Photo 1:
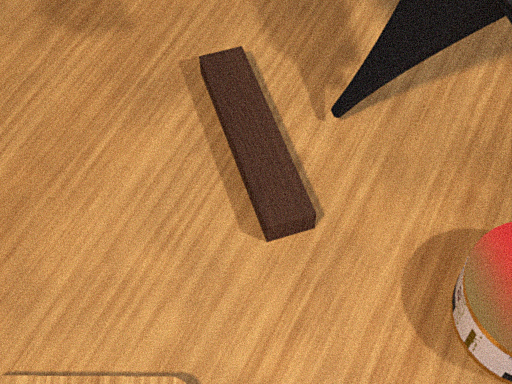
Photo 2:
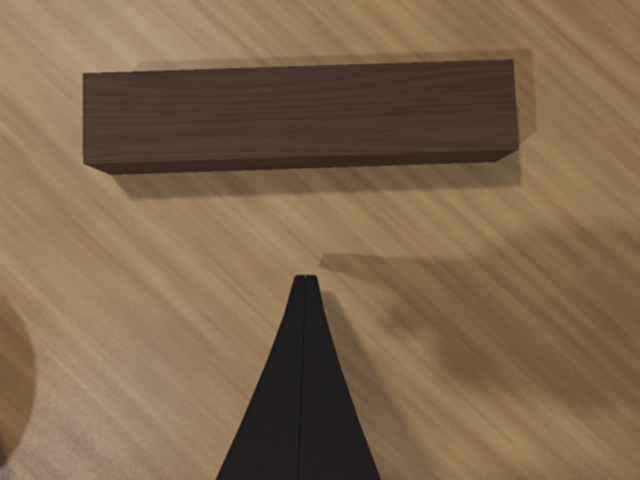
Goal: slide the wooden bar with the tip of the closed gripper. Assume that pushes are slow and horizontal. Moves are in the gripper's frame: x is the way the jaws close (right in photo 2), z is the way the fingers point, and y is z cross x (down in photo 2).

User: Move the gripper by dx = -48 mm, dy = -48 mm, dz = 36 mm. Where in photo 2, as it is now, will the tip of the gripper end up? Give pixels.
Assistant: (166, 105)

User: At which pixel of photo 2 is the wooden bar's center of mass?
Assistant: (301, 120)

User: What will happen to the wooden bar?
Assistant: It slides, and turns clockwise by about 15° (seen from above).

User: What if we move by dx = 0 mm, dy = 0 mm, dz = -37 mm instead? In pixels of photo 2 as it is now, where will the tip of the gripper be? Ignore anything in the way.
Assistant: (303, 368)
